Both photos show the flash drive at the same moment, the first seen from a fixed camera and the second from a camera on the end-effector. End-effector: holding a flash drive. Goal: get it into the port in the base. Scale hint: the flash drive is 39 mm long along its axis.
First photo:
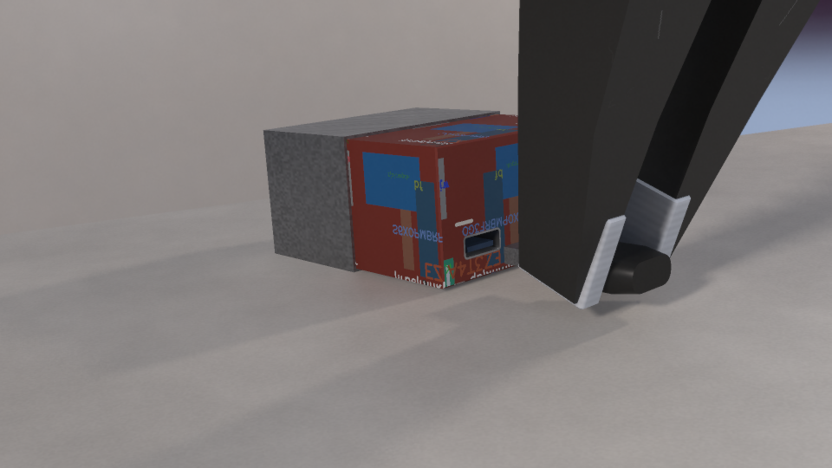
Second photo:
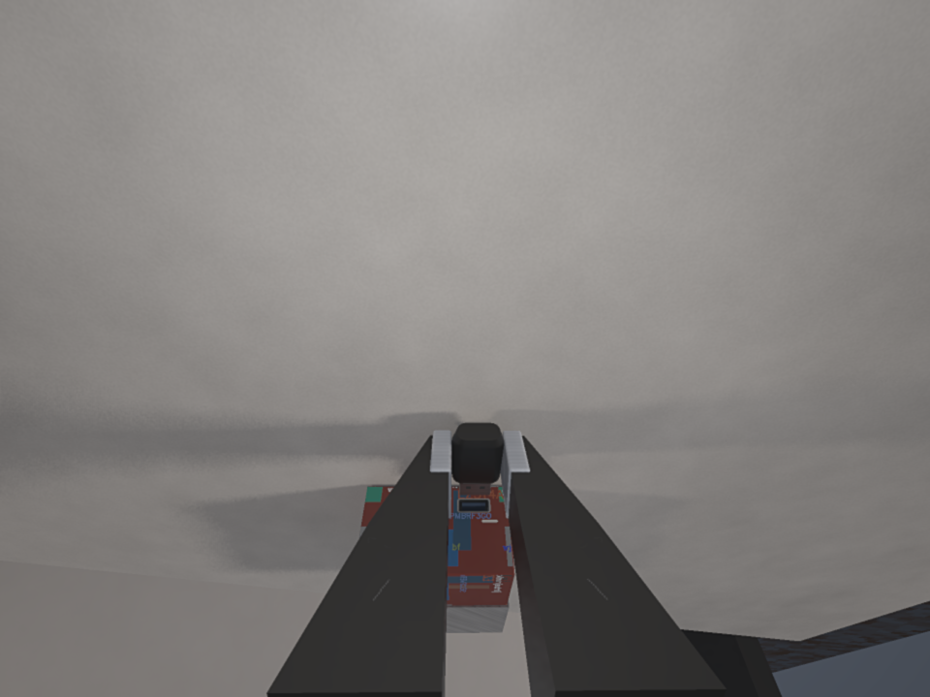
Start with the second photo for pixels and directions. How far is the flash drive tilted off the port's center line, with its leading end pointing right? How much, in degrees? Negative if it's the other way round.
0

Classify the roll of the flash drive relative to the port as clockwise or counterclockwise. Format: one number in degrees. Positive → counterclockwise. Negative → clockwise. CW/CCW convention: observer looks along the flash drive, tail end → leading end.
0

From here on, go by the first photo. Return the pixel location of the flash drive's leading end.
[519, 250]

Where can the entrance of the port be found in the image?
[482, 243]

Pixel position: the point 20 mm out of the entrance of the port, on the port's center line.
[542, 254]

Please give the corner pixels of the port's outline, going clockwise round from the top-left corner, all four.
[464, 238], [498, 228], [499, 248], [465, 258]

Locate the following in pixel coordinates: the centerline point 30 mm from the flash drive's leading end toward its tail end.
[619, 268]

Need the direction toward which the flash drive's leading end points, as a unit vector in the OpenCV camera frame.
[-0.67, -0.12, 0.73]

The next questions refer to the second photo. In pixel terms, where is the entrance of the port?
[473, 505]

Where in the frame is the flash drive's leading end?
[474, 489]

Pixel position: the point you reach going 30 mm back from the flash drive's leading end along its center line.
[477, 446]

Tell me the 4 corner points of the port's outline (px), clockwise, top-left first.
[458, 499], [488, 499], [489, 511], [458, 511]

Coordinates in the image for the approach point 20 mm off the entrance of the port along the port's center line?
[475, 480]

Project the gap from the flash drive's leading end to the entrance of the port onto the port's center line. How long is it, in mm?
12.7 mm

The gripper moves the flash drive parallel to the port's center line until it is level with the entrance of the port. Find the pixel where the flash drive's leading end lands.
[473, 505]

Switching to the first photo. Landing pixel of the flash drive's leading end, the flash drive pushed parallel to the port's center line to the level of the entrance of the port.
[482, 243]
